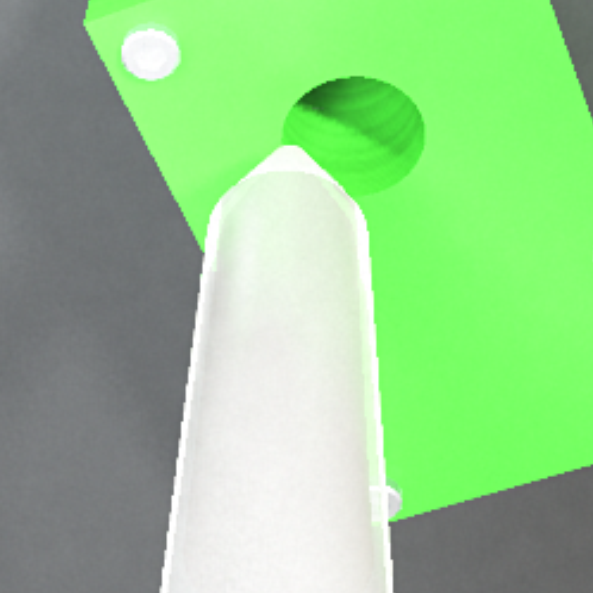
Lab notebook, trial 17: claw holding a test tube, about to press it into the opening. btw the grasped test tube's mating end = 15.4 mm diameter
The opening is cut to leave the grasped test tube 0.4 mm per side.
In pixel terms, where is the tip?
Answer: (289, 160)
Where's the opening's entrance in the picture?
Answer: (353, 137)
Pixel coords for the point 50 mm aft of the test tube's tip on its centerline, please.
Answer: (278, 556)
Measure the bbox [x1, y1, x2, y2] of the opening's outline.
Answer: [281, 76, 425, 196]
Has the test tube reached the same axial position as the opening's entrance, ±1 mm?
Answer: No
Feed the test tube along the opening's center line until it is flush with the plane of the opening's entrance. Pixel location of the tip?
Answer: (288, 121)
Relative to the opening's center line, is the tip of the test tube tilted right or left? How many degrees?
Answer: Right, 2°
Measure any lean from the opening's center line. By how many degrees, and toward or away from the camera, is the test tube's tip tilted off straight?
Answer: 4 degrees, away from the camera.
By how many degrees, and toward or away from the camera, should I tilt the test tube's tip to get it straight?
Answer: 4 degrees, toward the camera.
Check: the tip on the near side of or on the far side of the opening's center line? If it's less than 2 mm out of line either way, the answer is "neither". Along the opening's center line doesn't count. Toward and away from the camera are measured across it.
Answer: Near side
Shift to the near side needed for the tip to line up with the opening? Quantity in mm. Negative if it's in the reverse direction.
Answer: -2.7
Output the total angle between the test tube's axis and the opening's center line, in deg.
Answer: 5°
